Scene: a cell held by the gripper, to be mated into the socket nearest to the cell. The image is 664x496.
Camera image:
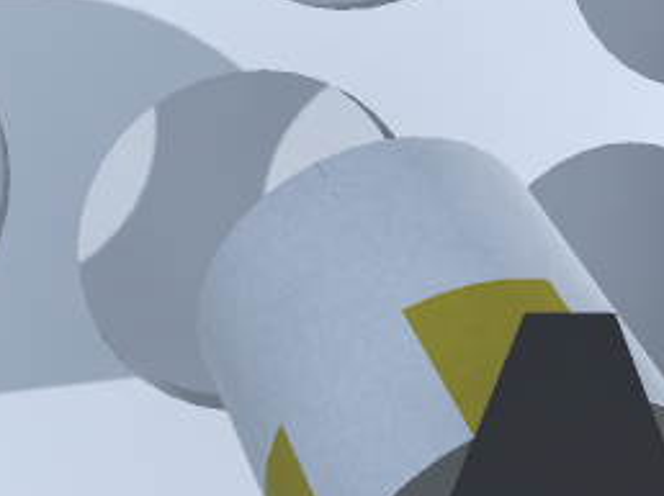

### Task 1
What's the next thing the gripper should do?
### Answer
Tilt the cell's back end 2 deg to the left and 24 deg toward the top of the picture, pivoting on its leading end. Move the cell 6.7 mm to the left and 0.9 mm toward the top of the picture. Then push it straight in.
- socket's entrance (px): (259, 245)
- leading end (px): (374, 284)
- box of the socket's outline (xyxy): [78, 70, 423, 410]
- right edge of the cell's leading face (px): (534, 258)
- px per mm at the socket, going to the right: 10.1
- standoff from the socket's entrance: 14.7 mm
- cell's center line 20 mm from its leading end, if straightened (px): (455, 350)
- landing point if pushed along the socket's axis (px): (326, 245)
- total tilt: 24 deg
